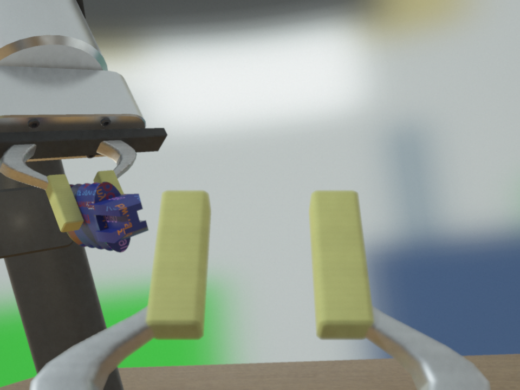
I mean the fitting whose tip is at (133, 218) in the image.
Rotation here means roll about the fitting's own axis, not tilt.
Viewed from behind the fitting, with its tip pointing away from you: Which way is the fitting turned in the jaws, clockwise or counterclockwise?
clockwise
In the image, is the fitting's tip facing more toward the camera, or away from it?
toward
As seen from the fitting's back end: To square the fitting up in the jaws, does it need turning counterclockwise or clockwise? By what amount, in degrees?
counterclockwise, 10 degrees
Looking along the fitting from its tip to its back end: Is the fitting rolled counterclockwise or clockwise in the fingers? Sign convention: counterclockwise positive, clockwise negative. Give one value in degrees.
10
